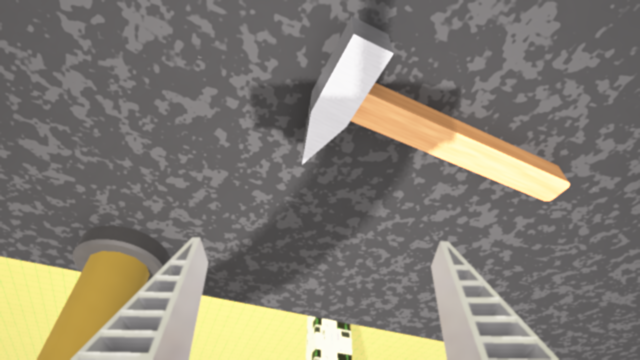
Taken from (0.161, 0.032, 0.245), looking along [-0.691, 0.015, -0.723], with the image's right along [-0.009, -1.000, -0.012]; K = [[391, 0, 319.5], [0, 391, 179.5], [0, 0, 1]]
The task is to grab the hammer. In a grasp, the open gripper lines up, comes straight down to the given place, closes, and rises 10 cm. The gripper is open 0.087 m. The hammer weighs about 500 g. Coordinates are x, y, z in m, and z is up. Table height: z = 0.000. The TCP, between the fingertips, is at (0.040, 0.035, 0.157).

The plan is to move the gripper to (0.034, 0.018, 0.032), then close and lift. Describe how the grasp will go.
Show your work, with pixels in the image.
Open fingertips: (279, 89) and (420, 91)
Their height above the table: 0.032 m
Way in: clear.
Between the pads: nothing. They close 0.006 m short of it.
Answer: The fingers miss it, and close on air.

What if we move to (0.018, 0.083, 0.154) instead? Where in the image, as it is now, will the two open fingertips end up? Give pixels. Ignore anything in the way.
(102, 273) and (308, 276)

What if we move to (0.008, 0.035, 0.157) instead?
(219, 293) and (421, 297)
